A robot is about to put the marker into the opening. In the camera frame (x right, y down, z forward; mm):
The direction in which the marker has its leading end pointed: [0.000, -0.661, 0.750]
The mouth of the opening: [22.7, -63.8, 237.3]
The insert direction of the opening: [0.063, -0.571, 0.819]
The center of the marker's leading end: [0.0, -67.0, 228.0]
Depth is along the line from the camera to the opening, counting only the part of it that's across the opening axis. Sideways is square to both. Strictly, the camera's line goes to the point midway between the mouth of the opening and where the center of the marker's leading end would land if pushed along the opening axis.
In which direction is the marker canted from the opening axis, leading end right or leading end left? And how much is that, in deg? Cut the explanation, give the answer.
4 deg left

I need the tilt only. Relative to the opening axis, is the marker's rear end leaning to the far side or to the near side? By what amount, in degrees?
6 deg to the far side

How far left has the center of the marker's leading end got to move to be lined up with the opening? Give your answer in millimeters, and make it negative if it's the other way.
-22.6

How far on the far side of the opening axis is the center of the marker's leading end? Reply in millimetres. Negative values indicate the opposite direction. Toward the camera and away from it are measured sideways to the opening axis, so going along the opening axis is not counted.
-7.1
